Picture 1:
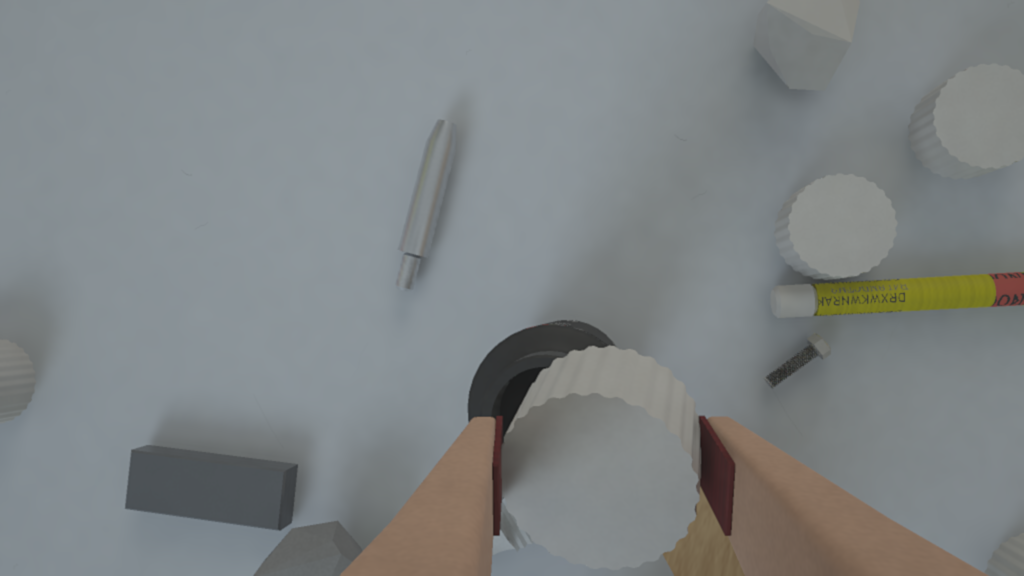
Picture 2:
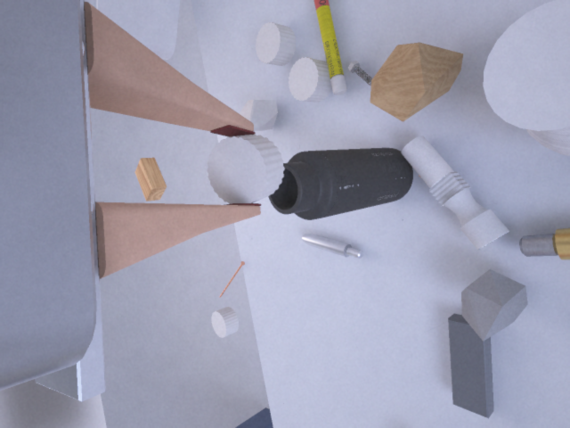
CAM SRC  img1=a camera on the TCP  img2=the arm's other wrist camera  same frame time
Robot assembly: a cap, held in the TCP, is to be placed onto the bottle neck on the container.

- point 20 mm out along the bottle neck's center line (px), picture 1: [534, 442]
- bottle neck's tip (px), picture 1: [544, 421]
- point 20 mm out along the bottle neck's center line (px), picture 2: [247, 193]
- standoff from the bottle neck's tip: 12.6 mm

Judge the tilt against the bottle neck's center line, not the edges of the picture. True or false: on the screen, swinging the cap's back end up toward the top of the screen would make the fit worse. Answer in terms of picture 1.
False

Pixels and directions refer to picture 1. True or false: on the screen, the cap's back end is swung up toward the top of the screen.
False
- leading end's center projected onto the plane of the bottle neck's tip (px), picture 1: [609, 415]
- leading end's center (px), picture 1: [609, 427]

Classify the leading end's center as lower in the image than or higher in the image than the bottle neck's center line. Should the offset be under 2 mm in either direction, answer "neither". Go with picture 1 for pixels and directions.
neither

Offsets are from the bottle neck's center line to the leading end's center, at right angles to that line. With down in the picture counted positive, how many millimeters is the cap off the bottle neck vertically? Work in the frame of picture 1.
-1.2 mm
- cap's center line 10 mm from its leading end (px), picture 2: [243, 170]
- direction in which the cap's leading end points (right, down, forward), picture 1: [0.25, -0.31, 0.92]
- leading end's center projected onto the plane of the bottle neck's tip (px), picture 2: [277, 165]
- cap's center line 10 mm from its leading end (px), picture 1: [600, 462]
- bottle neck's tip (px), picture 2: [282, 189]

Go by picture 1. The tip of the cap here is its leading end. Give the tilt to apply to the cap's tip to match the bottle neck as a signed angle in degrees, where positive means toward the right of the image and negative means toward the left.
-8.3°
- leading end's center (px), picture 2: [255, 167]

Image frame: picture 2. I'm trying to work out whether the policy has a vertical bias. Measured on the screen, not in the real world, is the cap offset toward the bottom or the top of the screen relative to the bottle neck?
Top

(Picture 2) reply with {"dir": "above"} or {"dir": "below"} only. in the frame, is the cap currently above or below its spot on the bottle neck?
{"dir": "above"}
